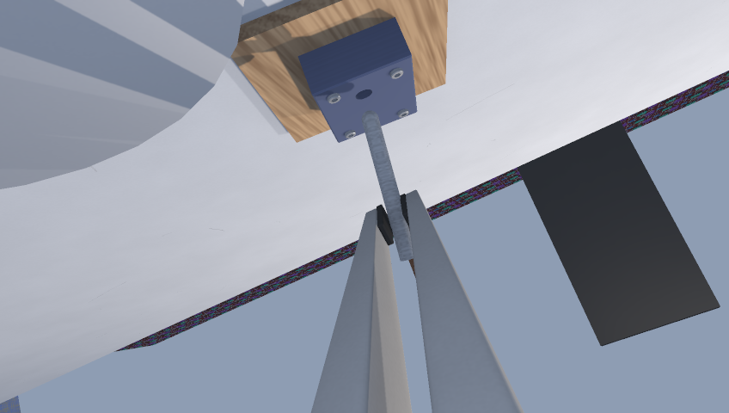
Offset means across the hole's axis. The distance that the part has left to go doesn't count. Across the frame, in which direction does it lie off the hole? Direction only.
left
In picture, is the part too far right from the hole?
No
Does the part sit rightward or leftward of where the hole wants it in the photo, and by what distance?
Leftward, 1 mm
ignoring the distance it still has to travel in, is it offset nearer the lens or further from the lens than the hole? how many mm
nearer the lens, 4 mm
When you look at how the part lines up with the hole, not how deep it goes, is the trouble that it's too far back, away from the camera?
No
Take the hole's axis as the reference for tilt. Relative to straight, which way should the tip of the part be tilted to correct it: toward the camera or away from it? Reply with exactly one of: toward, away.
away
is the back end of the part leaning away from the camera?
yes
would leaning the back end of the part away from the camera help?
no
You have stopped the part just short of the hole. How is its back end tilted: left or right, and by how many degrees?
Left, 6°
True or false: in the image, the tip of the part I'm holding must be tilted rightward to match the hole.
False
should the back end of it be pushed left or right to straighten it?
right
